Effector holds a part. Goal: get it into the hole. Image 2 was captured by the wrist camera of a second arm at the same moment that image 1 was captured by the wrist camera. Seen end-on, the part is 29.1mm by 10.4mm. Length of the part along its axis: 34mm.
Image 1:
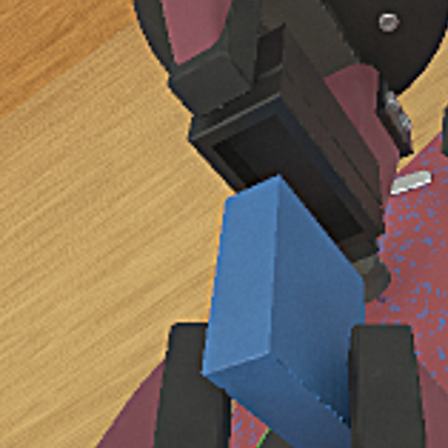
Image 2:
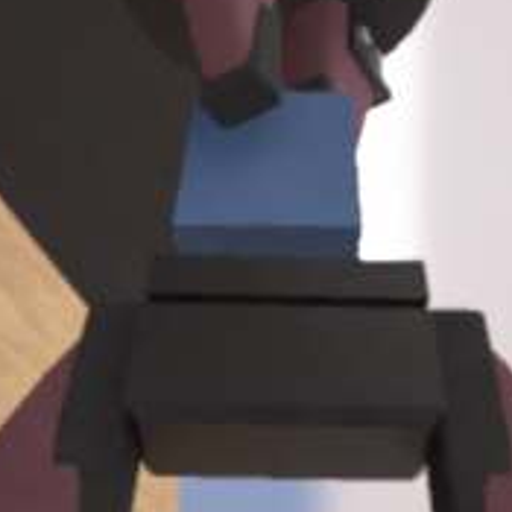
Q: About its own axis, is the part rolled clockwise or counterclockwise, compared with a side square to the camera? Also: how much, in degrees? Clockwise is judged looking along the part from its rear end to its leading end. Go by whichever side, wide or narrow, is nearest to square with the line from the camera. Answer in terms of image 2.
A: Clockwise, 3°
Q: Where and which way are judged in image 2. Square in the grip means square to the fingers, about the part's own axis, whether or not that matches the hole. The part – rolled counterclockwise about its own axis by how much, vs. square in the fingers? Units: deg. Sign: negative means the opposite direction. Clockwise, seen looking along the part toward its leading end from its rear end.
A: 31
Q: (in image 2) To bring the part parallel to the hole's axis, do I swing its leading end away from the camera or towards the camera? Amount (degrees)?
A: 0°
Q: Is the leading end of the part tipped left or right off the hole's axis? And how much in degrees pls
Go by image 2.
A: 0°
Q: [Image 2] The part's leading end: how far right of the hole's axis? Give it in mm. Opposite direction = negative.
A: -3.1
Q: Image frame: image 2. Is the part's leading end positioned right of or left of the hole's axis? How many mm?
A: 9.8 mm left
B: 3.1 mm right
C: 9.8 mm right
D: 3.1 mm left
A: D
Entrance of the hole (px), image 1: (292, 191)
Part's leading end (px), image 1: (298, 240)
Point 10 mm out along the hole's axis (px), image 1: (291, 230)
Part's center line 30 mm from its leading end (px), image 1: (294, 391)
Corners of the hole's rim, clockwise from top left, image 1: (210, 146), (275, 114), (365, 231), (307, 255)
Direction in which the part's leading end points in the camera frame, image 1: [0.01, -0.72, 0.70]
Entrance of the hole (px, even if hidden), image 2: (287, 295)
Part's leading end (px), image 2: (269, 247)
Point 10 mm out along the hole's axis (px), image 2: (288, 243)
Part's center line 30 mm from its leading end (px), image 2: (275, 124)
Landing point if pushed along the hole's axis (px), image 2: (266, 296)
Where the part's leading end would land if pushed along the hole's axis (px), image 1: (299, 203)
